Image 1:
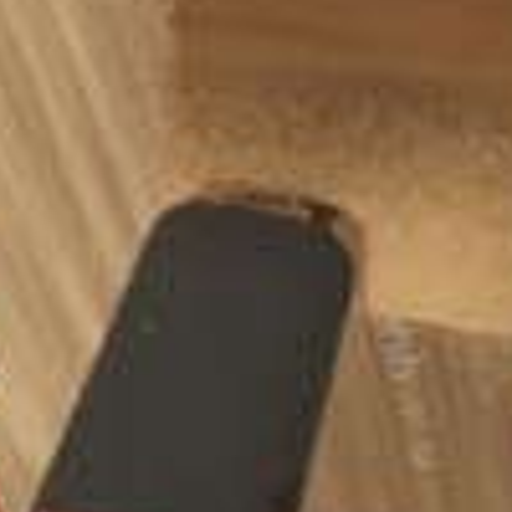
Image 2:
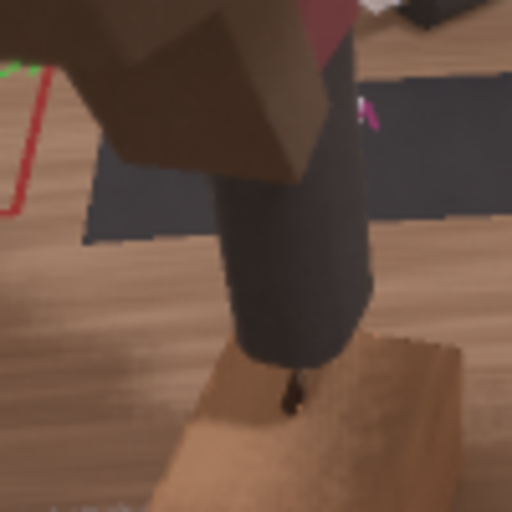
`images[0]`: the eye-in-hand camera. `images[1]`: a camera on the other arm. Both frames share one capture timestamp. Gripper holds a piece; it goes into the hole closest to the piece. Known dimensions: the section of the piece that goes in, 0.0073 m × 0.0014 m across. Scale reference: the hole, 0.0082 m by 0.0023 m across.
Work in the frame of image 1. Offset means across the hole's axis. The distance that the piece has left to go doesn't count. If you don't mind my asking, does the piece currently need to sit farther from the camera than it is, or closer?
farther

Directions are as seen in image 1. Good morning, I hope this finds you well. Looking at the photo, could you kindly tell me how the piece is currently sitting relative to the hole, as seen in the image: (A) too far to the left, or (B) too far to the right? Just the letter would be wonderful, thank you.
A

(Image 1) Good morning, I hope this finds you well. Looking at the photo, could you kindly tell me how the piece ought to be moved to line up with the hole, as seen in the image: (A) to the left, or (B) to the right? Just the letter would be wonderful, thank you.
B

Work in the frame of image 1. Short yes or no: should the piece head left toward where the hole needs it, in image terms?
No
